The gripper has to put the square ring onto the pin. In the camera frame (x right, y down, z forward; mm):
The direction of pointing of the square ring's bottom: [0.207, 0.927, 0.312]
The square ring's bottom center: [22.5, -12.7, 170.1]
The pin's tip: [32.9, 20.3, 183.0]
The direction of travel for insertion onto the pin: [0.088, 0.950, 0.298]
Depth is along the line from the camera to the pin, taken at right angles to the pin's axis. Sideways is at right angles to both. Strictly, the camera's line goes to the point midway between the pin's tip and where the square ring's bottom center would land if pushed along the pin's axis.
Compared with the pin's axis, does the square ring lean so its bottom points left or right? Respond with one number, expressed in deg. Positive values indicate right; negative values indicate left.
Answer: 7
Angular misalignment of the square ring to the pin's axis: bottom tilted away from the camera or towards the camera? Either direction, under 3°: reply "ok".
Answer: ok
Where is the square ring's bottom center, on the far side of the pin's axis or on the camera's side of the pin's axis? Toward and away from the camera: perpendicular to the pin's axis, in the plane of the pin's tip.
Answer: Camera's side
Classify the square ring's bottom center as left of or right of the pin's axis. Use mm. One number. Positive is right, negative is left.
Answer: -6.9
